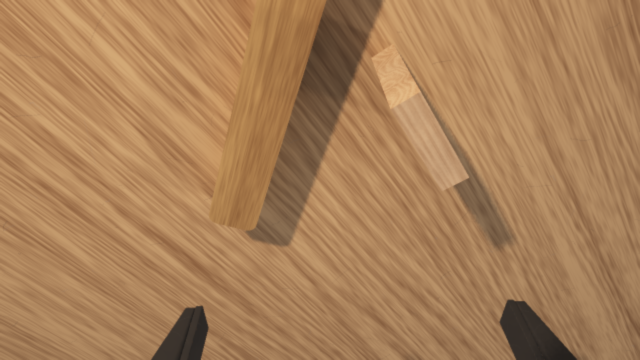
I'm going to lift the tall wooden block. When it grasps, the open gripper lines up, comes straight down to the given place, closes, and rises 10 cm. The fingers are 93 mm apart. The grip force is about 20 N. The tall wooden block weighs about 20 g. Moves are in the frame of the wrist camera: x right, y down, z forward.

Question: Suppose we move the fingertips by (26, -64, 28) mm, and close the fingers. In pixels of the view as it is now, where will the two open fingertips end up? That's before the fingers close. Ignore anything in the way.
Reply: (294, 124) and (536, 119)

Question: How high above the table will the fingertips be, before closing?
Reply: 58 mm

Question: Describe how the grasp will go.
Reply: It's held firmly, and lifts cleanly.

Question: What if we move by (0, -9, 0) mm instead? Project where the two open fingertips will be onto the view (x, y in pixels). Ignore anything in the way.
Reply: (206, 288) and (502, 282)

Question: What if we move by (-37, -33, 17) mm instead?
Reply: (116, 206) and (377, 201)

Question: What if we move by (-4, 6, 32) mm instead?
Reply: (217, 303) and (454, 298)
